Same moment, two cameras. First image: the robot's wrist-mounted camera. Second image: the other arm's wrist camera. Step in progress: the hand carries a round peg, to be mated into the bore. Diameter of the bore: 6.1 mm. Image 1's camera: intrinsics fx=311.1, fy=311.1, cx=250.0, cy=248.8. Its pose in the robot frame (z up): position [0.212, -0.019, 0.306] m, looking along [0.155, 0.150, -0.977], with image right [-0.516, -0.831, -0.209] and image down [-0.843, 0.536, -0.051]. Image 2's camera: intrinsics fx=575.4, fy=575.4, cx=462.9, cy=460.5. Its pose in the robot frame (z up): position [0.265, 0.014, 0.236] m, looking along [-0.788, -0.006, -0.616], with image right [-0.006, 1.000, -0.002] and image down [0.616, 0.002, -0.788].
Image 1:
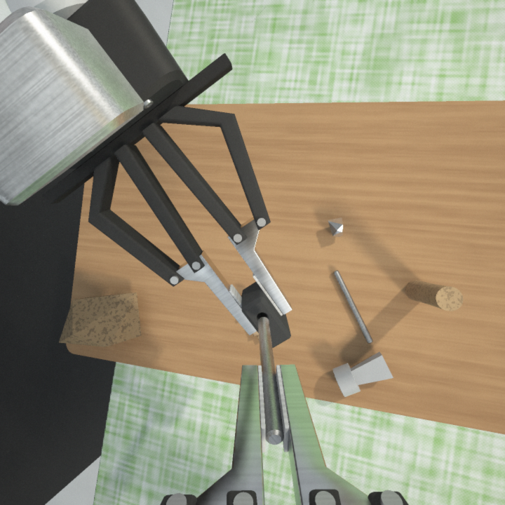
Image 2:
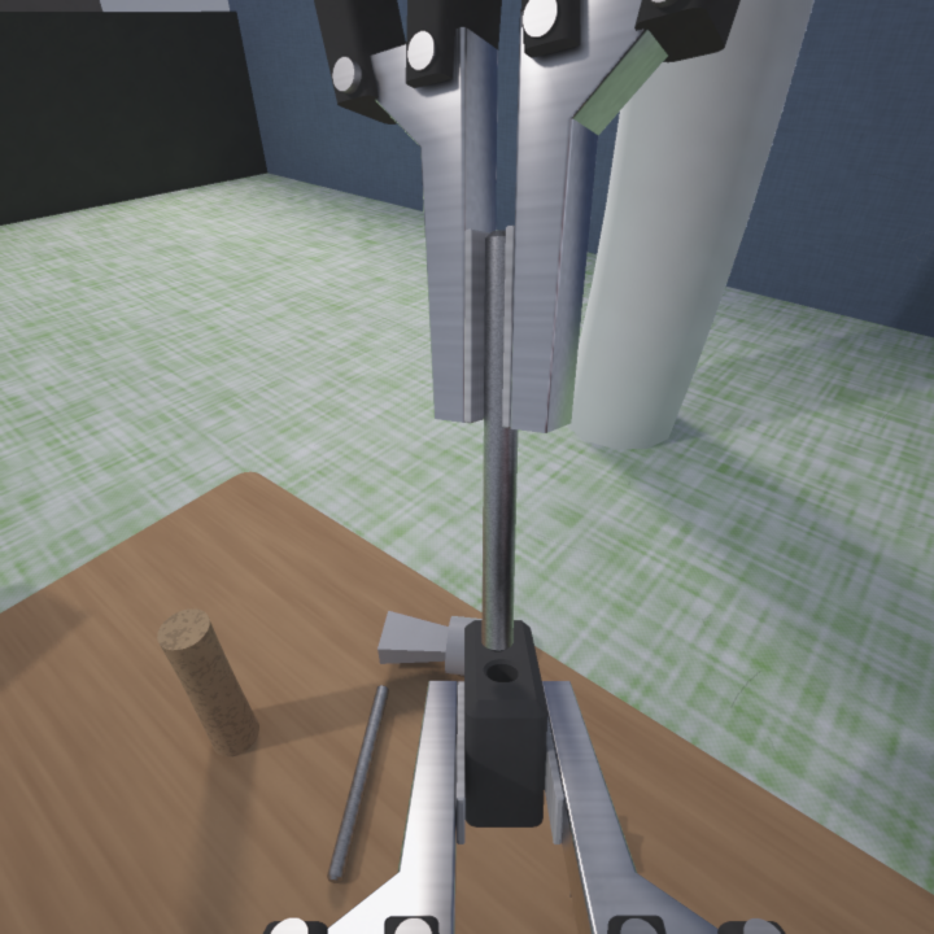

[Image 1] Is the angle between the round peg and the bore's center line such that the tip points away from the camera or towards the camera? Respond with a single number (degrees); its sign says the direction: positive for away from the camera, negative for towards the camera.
0
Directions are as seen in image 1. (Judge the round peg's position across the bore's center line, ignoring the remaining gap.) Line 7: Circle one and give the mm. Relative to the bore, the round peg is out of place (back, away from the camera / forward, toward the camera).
Forward, toward the camera, 1.5 mm
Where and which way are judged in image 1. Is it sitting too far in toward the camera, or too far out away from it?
Too far in toward the camera
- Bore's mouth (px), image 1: [262, 318]
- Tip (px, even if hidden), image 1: [263, 321]
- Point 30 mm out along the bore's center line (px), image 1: [265, 350]
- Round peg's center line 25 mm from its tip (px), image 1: [266, 349]
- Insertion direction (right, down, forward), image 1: [-0.01, -0.28, 0.96]
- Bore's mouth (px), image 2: [502, 670]
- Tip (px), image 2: [497, 645]
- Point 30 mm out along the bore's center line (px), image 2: [505, 521]
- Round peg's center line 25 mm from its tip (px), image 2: [499, 518]
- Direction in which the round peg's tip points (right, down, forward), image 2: [0.00, 0.97, 0.26]
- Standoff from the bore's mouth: 6.0 mm
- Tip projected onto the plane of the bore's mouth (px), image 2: [496, 673]
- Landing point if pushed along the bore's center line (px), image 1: [262, 315]
